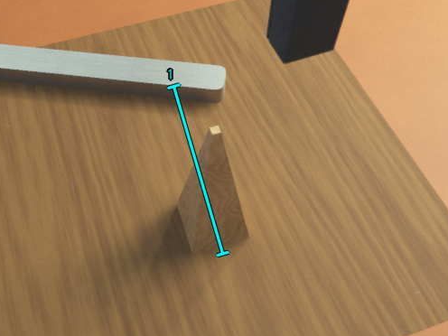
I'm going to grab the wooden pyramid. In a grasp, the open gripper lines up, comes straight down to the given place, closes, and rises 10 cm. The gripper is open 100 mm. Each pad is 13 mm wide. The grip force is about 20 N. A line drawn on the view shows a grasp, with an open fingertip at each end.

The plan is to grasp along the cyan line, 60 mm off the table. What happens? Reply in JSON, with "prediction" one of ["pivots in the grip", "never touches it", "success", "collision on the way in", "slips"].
{"prediction": "success"}
